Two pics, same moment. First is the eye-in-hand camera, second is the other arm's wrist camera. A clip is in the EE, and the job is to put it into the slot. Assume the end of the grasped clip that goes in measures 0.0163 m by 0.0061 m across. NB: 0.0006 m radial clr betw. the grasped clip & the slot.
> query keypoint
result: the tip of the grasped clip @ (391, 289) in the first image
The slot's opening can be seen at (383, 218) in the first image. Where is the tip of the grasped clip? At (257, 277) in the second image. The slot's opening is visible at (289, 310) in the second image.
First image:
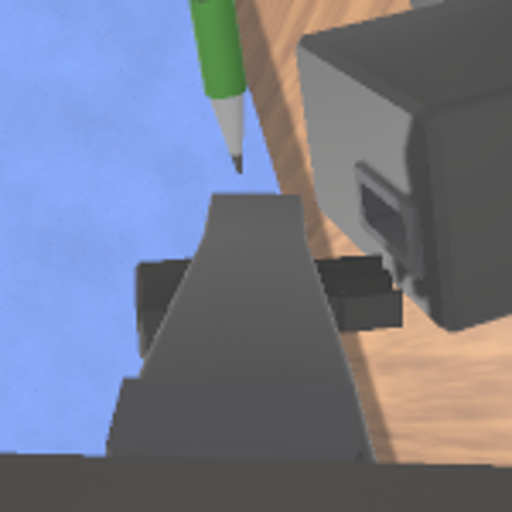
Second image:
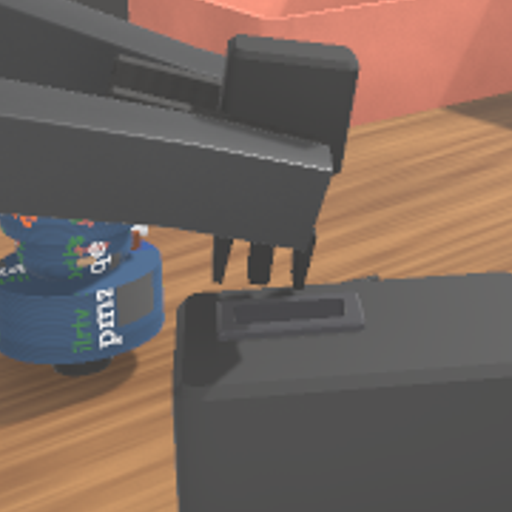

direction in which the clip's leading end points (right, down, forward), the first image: [0.99, -0.08, 0.12]
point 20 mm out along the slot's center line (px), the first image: (264, 252)
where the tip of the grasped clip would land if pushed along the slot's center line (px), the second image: (257, 287)

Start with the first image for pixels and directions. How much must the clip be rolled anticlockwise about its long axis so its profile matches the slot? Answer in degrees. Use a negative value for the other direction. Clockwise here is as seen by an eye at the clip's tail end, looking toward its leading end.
-2
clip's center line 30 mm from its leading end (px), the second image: (285, 106)
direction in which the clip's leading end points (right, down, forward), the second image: [-0.17, 0.95, 0.27]

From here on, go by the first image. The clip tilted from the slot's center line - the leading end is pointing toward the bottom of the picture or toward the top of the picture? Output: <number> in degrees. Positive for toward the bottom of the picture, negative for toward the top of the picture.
11

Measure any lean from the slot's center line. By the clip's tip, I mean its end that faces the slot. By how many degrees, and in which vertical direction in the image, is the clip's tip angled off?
11° down
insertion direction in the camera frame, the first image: [0.94, -0.26, 0.23]

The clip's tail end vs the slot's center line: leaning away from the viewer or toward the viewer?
away

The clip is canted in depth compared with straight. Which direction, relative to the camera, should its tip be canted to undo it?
Away from the camera
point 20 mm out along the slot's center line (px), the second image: (285, 187)
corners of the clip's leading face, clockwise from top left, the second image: (211, 264), (300, 271), (303, 290), (212, 283)

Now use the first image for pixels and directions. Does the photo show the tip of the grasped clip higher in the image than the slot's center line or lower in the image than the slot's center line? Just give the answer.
lower

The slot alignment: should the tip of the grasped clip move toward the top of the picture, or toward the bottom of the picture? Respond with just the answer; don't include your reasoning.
up
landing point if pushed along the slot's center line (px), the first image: (401, 286)
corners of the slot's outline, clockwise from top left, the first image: (359, 180), (404, 217), (408, 260), (364, 220)
